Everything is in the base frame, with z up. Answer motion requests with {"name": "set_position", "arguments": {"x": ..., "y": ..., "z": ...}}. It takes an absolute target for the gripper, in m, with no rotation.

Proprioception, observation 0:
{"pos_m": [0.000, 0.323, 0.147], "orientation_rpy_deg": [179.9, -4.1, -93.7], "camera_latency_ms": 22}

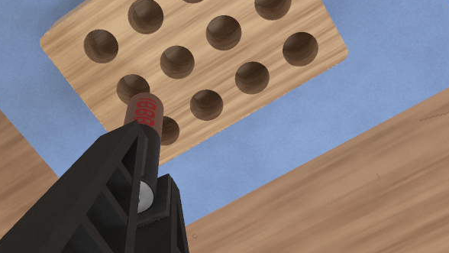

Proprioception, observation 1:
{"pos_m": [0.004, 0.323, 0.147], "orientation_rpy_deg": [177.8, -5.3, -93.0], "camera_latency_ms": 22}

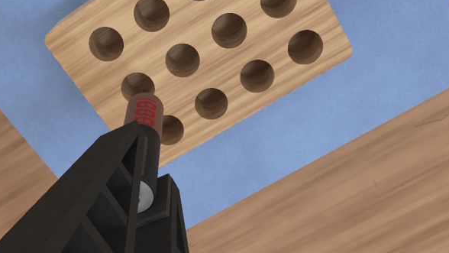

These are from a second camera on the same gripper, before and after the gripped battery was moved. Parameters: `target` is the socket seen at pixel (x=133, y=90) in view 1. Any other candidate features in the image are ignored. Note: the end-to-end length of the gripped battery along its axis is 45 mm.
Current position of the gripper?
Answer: [0.004, 0.323, 0.147]
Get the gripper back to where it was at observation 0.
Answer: {"name": "set_position", "arguments": {"x": 0.000, "y": 0.323, "z": 0.147}}
